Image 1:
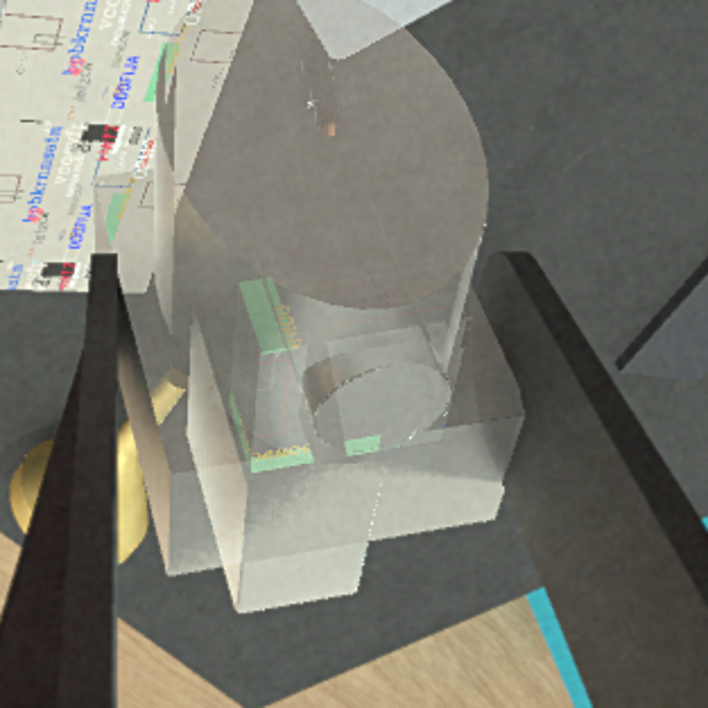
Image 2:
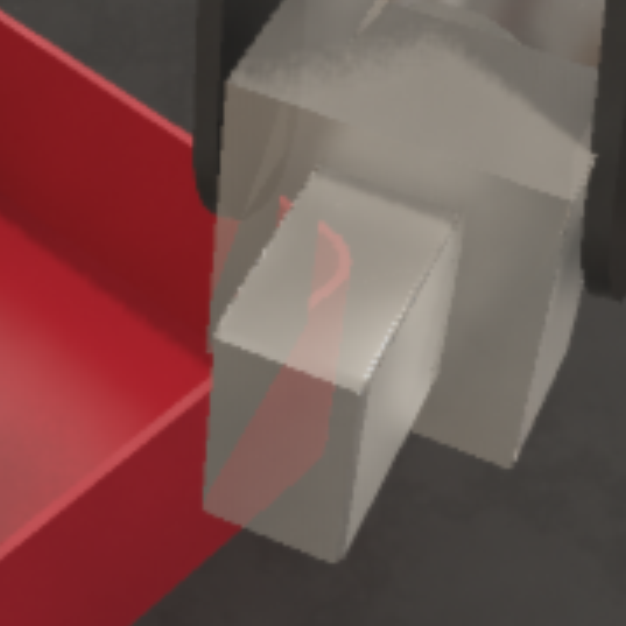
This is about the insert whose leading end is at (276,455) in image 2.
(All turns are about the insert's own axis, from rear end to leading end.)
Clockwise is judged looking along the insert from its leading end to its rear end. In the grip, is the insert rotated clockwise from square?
Yes
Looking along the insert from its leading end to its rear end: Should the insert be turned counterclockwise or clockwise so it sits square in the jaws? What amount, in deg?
Counterclockwise, 11.1°
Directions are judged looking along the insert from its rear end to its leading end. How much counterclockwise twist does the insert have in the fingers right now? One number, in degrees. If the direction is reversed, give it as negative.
11.1
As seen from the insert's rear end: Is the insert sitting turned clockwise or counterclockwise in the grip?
Counterclockwise
